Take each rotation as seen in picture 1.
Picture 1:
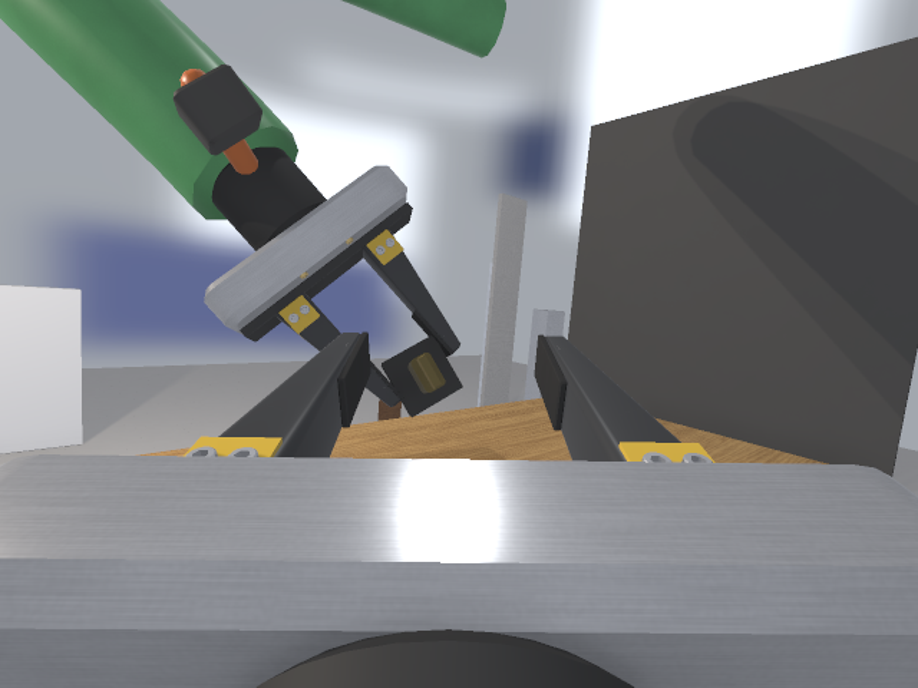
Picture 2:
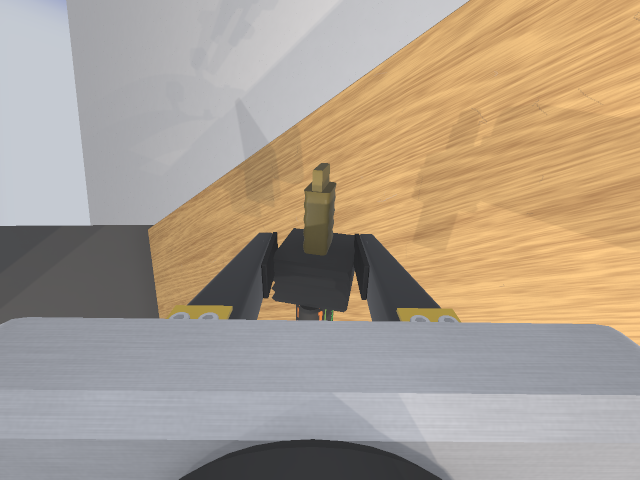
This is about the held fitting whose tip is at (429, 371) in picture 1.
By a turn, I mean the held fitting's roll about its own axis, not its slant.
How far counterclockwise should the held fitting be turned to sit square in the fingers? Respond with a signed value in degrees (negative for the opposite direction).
12

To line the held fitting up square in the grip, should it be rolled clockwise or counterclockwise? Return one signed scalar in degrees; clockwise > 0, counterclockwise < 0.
-12
